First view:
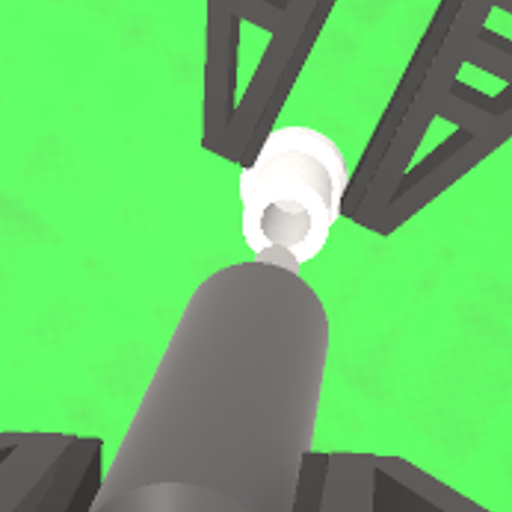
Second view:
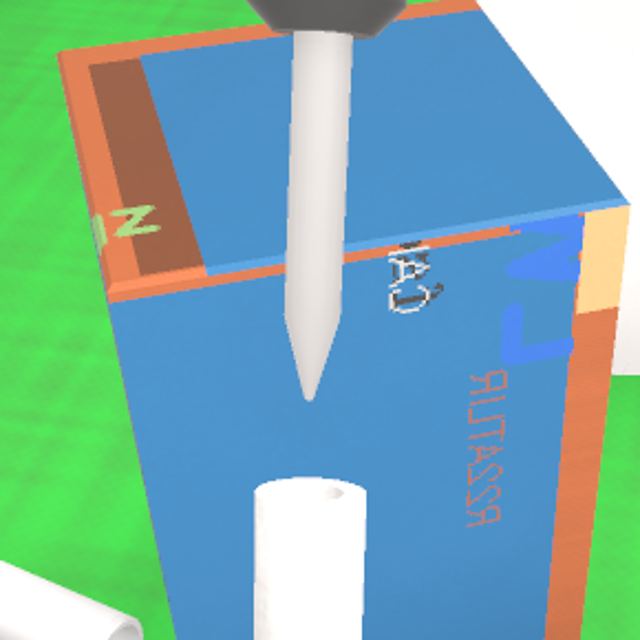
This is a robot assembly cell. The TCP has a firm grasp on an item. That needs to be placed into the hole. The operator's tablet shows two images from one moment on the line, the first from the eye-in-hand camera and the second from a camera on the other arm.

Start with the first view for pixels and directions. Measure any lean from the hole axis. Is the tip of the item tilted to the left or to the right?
The tip is tilted to the right.

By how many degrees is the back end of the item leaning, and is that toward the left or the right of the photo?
2°, toward the left.

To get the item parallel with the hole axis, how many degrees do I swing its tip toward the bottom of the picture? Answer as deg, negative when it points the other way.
1

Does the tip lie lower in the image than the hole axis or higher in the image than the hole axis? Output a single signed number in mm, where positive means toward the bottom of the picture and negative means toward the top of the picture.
1.2

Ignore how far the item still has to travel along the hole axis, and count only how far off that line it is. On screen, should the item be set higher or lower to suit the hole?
higher

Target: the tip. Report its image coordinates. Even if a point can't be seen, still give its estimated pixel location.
[281, 250]

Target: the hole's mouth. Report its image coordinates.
[285, 223]

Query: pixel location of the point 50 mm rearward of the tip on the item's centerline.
[222, 438]

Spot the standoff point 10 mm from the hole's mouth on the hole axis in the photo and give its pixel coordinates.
[280, 245]

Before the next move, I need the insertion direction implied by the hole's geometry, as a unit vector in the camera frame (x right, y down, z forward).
[0.01, -0.19, 0.98]

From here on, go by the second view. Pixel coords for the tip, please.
[308, 399]

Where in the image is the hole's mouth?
[311, 492]

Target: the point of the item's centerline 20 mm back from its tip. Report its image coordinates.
[320, 104]

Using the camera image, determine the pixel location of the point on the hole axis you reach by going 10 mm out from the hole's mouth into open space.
[314, 352]

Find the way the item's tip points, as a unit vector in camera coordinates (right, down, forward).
[-0.06, 0.97, 0.24]

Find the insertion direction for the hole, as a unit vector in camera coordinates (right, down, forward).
[-0.04, 0.96, 0.26]

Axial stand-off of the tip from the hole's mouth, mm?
6.4 mm

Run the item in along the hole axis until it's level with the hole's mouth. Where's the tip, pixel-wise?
[306, 487]

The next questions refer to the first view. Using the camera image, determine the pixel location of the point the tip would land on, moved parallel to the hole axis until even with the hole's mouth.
[284, 236]
